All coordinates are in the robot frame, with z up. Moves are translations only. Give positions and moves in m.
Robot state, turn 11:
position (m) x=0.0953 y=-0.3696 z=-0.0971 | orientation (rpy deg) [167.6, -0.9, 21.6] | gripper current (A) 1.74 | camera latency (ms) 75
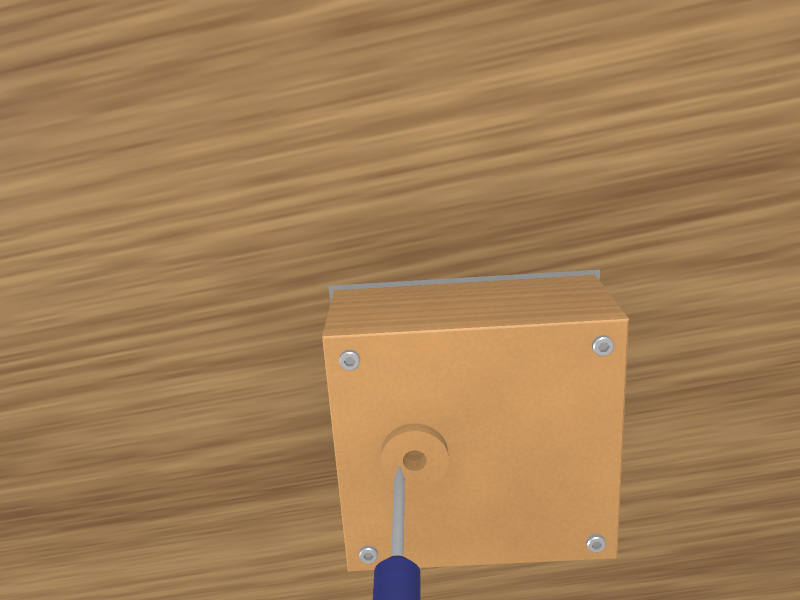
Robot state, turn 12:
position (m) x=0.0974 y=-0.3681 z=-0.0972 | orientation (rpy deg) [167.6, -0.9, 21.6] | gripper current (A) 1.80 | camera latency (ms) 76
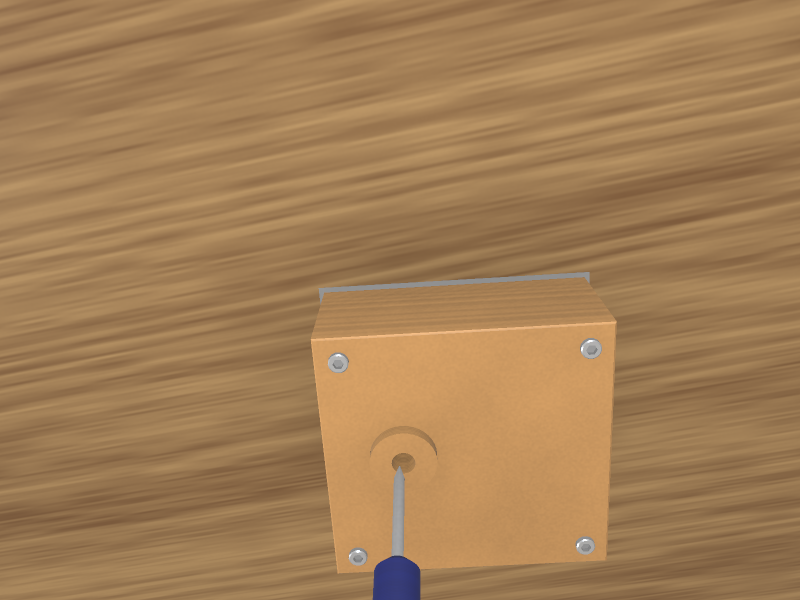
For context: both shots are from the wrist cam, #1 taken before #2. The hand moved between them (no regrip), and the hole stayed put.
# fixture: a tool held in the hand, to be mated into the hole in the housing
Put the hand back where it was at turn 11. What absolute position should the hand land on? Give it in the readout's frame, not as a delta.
x=0.0953 y=-0.3696 z=-0.0971
